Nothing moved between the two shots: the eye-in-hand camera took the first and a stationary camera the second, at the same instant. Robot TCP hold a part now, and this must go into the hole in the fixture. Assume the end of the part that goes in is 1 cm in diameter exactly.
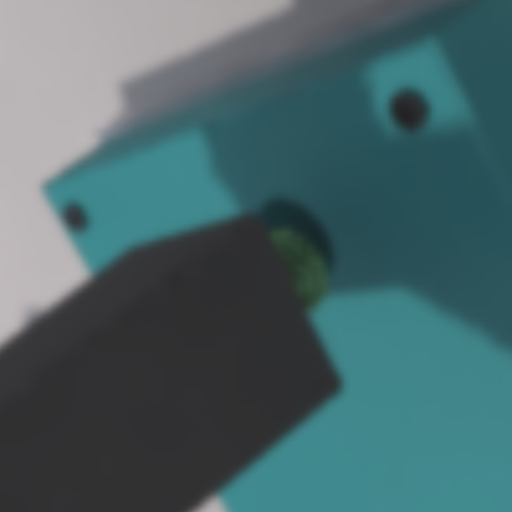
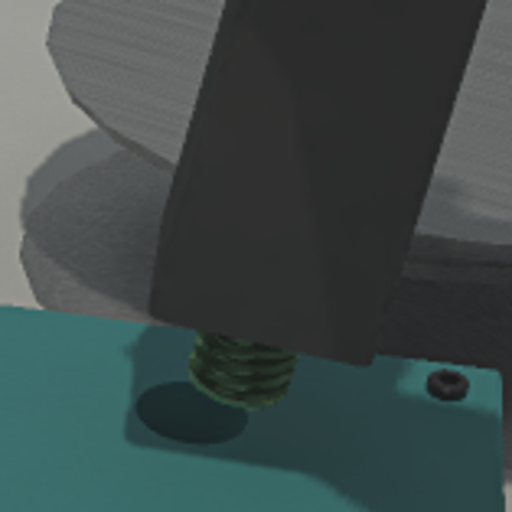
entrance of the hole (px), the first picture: (294, 240)
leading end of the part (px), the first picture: (291, 268)
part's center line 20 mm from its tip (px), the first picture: (172, 363)
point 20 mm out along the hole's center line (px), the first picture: (169, 336)
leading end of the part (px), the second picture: (236, 382)
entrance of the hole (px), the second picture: (191, 412)
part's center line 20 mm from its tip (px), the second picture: (292, 198)
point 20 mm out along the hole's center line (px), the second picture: (224, 231)
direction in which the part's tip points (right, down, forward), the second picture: [-0.15, 0.76, 0.63]
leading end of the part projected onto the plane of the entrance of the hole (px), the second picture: (228, 425)
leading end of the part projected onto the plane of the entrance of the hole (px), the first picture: (321, 245)

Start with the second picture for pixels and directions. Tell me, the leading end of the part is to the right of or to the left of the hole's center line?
right

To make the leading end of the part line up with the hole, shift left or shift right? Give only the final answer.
left

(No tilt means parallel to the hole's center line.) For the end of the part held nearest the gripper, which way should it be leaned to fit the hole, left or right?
left

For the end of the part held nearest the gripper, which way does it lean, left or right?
right

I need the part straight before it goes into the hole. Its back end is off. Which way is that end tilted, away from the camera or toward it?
Away from the camera.
